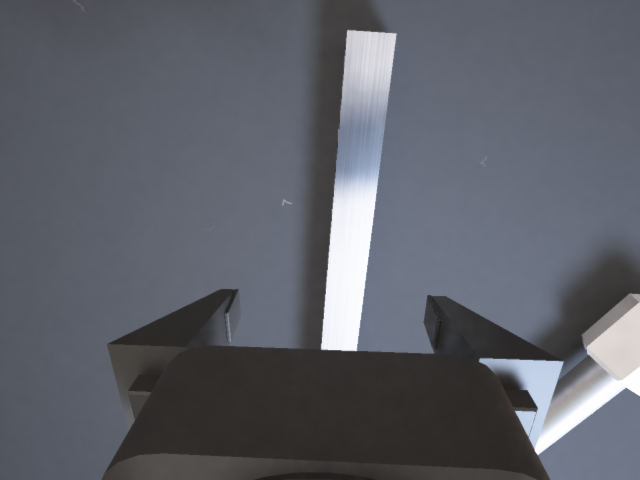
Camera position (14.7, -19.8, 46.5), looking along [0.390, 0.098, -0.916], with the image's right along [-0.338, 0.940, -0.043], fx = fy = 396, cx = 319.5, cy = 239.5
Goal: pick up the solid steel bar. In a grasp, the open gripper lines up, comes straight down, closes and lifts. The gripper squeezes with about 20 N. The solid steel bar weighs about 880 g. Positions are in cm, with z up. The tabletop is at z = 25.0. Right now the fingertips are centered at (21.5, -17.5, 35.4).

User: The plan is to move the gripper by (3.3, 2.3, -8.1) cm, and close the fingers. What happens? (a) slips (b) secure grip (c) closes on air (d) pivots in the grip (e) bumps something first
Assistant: c

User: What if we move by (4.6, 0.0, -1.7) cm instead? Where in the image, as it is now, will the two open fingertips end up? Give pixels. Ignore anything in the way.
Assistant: (221, 367) and (368, 373)

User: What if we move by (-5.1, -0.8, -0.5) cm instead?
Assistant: (262, 144) and (474, 148)

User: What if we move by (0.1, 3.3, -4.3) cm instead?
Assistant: (333, 273) and (473, 277)

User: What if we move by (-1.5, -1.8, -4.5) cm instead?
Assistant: (232, 202) and (378, 205)

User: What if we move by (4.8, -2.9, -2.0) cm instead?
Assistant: (153, 345) and (299, 351)

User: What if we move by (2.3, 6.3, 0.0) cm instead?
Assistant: (386, 405) and (554, 412)

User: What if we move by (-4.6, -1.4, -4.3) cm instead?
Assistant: (261, 133) and (421, 136)
